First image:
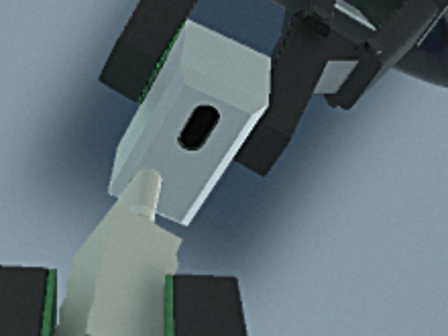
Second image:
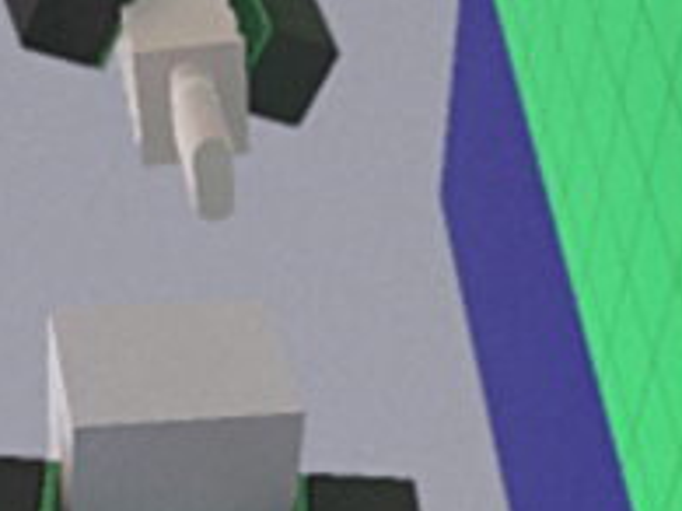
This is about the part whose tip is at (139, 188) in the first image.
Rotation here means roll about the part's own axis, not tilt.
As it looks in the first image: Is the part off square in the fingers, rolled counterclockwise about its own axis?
no

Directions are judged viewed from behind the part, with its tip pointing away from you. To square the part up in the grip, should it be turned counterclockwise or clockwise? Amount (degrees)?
28 degrees counterclockwise

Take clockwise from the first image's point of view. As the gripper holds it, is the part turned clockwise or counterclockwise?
clockwise
